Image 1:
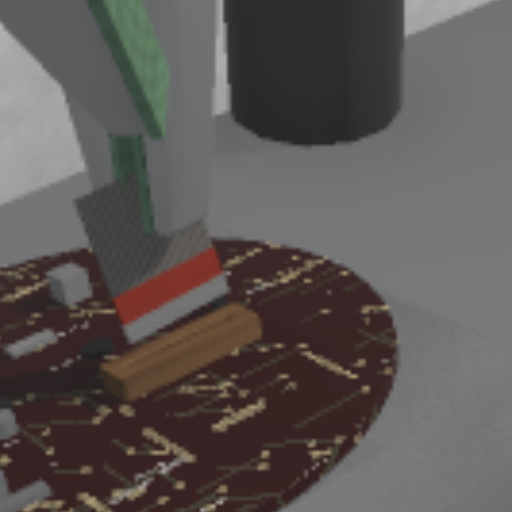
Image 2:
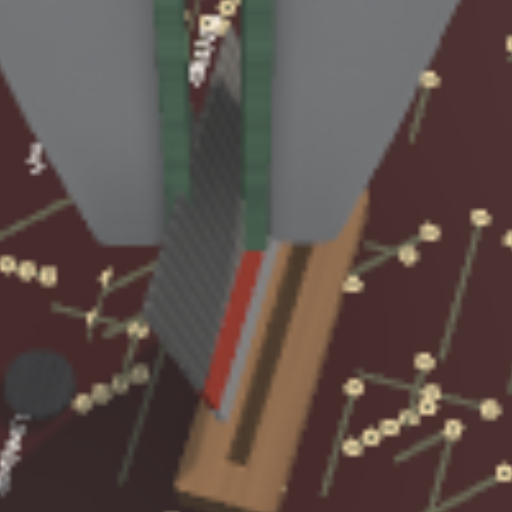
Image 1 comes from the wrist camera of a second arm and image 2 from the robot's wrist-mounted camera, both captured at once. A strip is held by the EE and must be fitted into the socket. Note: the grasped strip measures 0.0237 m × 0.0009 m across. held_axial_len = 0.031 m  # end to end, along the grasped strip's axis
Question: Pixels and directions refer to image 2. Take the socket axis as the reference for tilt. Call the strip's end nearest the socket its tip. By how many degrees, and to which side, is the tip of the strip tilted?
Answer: 9° to the right
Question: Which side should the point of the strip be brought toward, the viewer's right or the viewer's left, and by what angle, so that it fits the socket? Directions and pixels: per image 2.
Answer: The viewer's left, 9°
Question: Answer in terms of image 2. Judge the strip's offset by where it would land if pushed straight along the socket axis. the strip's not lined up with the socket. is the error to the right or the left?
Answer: to the left
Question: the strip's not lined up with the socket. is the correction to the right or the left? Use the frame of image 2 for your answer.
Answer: to the right
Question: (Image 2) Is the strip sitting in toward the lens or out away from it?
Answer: out
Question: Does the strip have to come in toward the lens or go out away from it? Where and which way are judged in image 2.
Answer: in
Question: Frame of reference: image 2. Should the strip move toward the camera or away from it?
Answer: toward
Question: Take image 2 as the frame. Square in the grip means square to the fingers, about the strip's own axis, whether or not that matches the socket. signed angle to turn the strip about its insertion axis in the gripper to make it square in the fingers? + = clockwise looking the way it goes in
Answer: -17°
